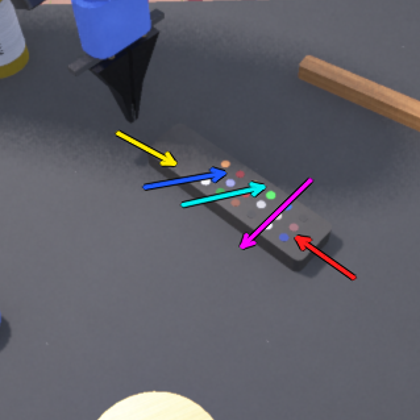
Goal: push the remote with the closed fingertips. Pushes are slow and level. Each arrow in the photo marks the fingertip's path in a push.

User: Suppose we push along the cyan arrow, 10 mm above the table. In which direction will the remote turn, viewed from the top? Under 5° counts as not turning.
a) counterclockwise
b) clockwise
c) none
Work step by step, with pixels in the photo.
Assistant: The push goes from [183, 204] to [262, 187].
In the photo, it goes mostly right.
The center of mass is at [234, 192].
The push's line passes through the center of mass.
Pushing right, through the center of mass, slides it with almost no turn.
Answer: c
